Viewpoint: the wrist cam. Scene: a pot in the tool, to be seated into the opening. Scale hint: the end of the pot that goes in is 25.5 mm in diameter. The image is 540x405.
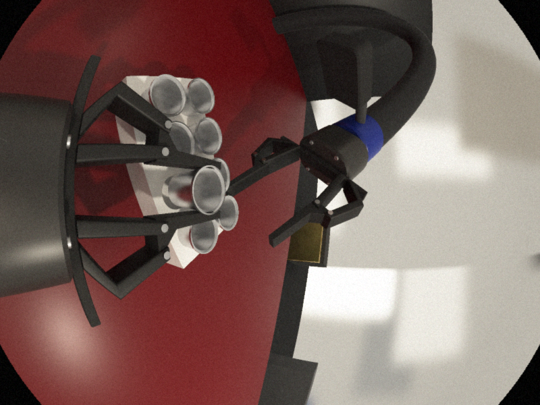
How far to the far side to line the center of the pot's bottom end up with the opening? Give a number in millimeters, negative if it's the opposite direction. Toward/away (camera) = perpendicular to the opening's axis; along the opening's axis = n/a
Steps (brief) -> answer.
Leading end at (181, 189), opening at (175, 192)
Gap along the axis ≈ 7.6 mm
Pushed straight in, it lands at (175, 190)
Its miss has a component of 0.4 px to the near side
Scale that way ≈ 0.94 px/mm
Offset = 0.4 / 0.94 = 0.4 mm
=> 0.4

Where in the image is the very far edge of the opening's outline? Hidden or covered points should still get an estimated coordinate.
(187, 191)

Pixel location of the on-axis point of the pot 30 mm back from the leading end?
(207, 190)

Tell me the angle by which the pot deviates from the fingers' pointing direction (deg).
90°

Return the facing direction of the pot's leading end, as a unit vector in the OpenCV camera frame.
[-0.91, -0.04, 0.42]
